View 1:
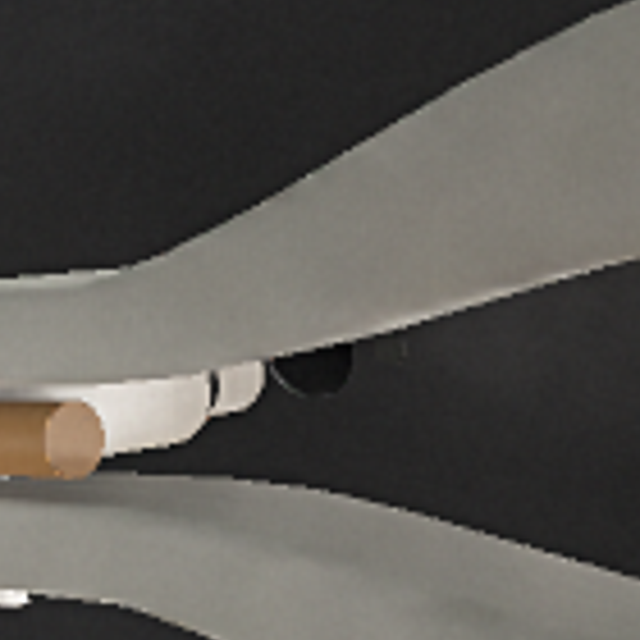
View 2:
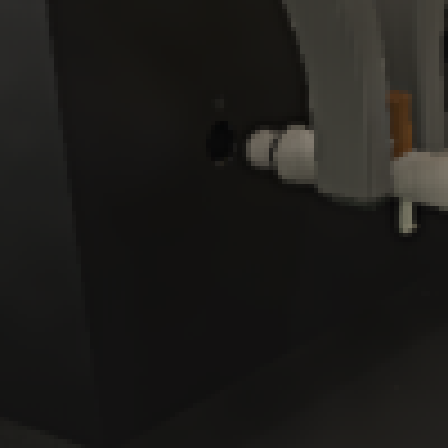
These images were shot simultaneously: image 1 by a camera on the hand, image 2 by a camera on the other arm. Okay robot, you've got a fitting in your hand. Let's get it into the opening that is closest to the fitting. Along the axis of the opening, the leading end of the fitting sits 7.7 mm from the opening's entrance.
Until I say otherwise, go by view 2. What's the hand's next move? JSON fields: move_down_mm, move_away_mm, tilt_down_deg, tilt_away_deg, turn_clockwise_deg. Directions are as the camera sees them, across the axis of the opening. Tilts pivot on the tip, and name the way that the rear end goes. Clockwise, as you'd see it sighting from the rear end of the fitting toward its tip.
{"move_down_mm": 0.1, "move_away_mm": -0.1, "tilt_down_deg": 0, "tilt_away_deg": 0, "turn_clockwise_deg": 0}
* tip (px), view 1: (228, 370)
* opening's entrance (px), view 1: (308, 351)
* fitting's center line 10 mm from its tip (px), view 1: (119, 394)
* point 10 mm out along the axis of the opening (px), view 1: (203, 374)
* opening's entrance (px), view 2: (221, 142)
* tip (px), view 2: (259, 148)
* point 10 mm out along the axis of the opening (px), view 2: (271, 150)
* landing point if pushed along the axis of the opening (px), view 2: (221, 141)
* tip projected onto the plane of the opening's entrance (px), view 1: (308, 353)
